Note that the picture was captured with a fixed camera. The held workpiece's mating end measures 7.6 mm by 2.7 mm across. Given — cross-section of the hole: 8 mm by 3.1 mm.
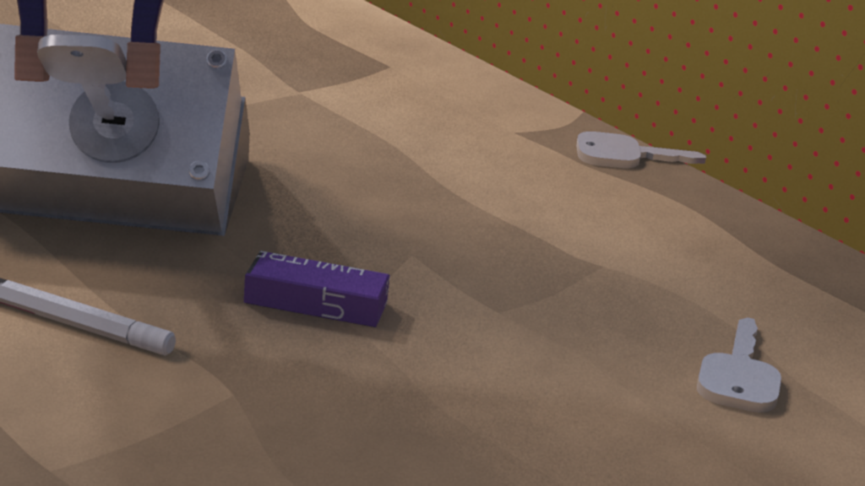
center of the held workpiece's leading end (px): x=110, y=115
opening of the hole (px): x=113, y=120
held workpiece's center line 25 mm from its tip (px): x=94, y=82
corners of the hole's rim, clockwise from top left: x=102, y=114, x=126, y=117, x=124, y=125, x=101, y=123
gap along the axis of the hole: 1 mm
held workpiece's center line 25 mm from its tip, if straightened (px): x=100, y=81
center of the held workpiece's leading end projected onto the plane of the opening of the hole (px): x=110, y=116
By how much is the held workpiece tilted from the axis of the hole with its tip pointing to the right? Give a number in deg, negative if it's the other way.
4
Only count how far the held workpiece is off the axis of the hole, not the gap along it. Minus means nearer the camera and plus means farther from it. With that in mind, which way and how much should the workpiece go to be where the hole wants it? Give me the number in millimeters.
-2 mm
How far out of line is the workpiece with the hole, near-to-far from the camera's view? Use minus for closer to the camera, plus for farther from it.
+2 mm
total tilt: 4 degrees
